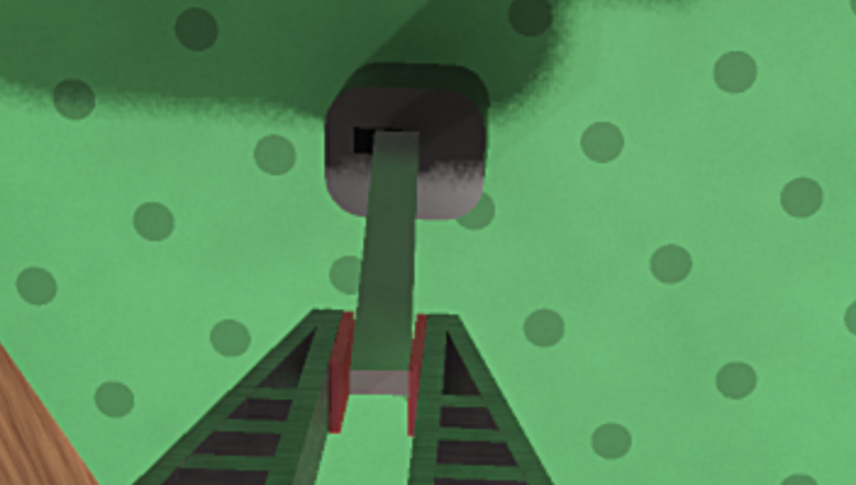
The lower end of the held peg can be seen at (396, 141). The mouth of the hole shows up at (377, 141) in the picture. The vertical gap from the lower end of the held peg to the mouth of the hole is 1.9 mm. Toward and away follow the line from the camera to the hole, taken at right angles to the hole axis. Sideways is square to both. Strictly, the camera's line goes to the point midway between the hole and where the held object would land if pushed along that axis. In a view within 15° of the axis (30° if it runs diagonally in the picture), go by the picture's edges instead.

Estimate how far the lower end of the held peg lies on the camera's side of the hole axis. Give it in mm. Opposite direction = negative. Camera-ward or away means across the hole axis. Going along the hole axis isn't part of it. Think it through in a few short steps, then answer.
Tip at (396, 141), hole at (377, 141)
Gap along the axis ≈ 1.9 mm
Pushed straight in, it lands at (398, 138)
Its miss has a component of 10.5 px toward the camera
Scale that way ≈ 4.92 px/mm
Offset = 10.5 / 4.92 = 2.1 mm
Answer: 2.1

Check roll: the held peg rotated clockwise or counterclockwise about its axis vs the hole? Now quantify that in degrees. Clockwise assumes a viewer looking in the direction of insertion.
1° clockwise

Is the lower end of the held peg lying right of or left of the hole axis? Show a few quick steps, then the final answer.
Tip at (396, 141), hole at (377, 141)
Gap along the axis ≈ 1.9 mm
Pushed straight in, it lands at (398, 138)
Its miss has a component of 17.5 px right
Scale that way ≈ 5.14 px/mm
Offset = 17.5 / 5.14 = 3.4 mm
Answer: right

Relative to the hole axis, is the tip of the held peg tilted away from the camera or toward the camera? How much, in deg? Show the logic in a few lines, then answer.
Tip at (396, 141)
50 mm back along its center line: (387, 280)
If it were straight, that would be at (362, 227)
The difference has a component of 42.0 px away from the camera
At about 6.01 px/mm, that's 42.0 / 6.01 = 7.0 mm
Its rear end leans asin(7.0 / 50) = 8° that way, so its tip points toward the camera
Answer: 8° toward

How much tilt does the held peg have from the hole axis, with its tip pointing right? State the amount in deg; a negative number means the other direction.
-8

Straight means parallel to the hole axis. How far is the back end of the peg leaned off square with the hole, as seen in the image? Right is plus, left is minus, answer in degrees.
8°

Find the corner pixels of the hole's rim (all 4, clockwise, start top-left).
(353, 127), (402, 128), (402, 155), (353, 153)

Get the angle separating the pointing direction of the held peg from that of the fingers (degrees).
11

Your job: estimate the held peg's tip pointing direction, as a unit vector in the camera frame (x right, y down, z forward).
[-0.04, -0.42, 0.91]

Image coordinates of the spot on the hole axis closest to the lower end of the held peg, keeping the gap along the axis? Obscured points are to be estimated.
(376, 143)
